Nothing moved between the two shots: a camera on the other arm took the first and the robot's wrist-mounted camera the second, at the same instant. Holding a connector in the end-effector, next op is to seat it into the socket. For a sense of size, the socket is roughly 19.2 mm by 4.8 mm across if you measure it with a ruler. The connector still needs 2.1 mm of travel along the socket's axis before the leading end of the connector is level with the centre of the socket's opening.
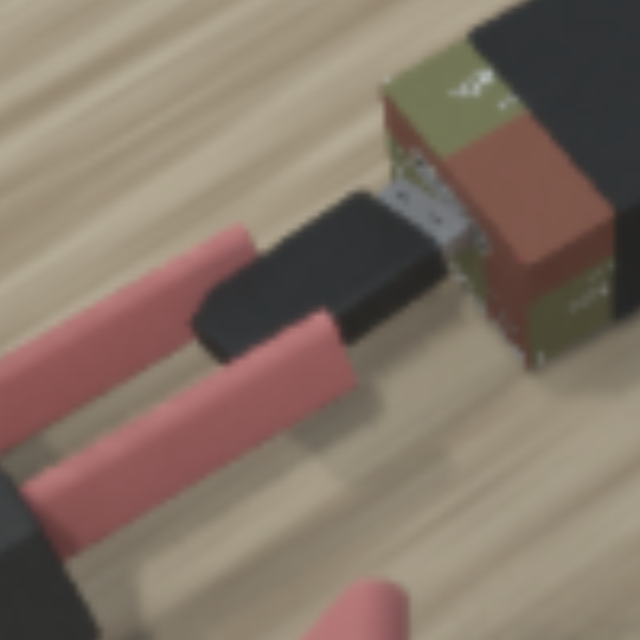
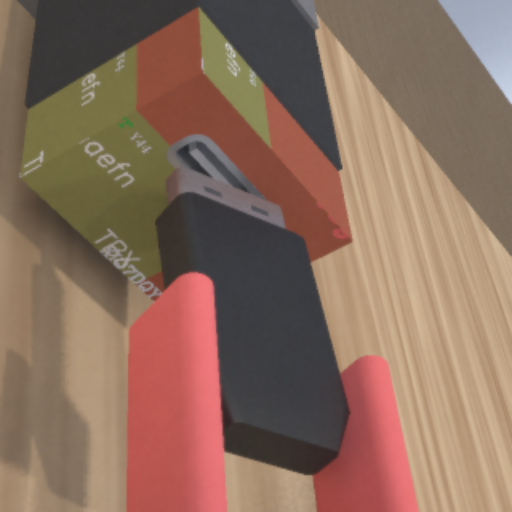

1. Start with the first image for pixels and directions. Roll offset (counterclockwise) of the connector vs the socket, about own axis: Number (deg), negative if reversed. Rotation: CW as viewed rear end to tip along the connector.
20

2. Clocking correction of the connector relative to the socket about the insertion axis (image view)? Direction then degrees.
CW 20 deg

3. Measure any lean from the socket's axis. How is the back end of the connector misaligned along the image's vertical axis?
Tilted down

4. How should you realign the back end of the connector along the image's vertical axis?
Tilt it up
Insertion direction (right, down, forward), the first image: [0.83, -0.50, 0.25]
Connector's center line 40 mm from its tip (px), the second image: (273, 440)
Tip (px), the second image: (224, 195)
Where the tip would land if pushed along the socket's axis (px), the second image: (223, 185)
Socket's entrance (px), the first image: (450, 202)
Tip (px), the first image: (438, 207)

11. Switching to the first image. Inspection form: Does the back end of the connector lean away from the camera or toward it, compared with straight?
The back end leans 5° toward the camera.

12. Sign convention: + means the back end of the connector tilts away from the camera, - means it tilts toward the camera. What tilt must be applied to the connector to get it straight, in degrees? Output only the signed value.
+5
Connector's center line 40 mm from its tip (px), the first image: (227, 351)
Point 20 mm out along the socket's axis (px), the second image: (231, 289)
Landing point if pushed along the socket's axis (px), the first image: (449, 201)
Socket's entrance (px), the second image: (223, 185)
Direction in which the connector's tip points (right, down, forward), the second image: [-0.11, -0.65, 0.75]
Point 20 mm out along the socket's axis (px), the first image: (340, 266)
